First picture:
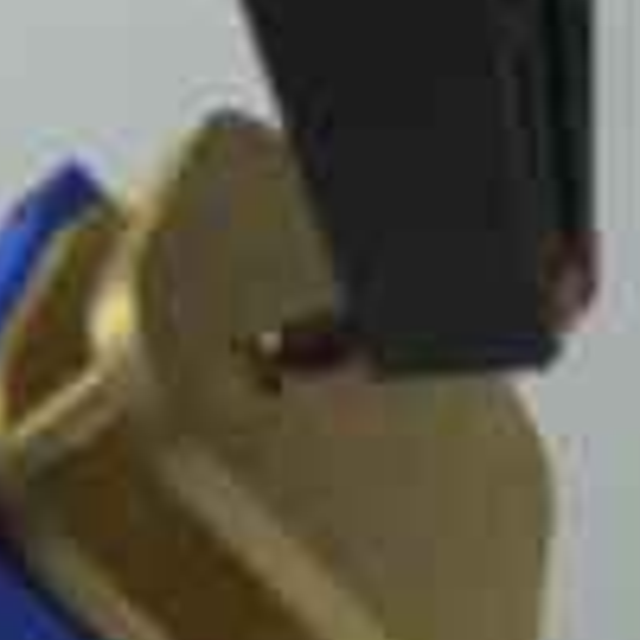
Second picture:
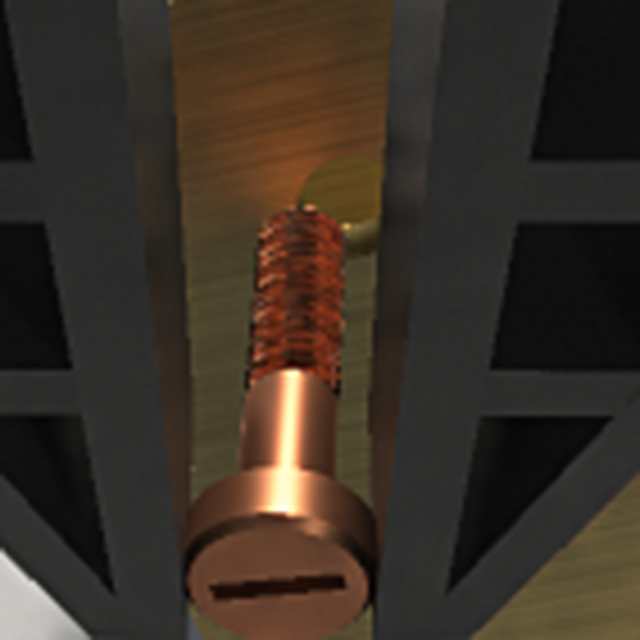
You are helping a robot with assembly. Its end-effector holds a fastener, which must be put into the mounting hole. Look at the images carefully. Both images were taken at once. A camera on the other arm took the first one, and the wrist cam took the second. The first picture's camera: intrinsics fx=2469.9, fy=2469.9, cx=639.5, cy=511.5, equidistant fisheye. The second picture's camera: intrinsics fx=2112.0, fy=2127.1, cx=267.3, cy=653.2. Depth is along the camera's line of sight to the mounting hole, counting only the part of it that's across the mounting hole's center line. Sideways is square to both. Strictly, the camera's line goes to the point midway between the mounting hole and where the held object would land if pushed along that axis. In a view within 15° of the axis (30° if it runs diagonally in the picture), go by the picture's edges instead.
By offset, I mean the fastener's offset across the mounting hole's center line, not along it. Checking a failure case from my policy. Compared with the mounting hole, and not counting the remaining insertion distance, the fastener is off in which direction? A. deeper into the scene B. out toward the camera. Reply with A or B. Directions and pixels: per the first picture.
B
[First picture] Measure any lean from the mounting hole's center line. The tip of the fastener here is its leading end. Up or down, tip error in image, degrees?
Up 16.4°
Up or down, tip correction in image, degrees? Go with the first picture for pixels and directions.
Down 16.4°
